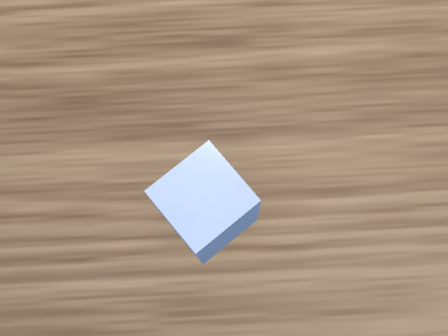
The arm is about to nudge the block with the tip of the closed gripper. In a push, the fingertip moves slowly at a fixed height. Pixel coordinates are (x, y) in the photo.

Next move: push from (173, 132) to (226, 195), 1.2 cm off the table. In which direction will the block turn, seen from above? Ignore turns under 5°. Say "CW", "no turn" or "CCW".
CW
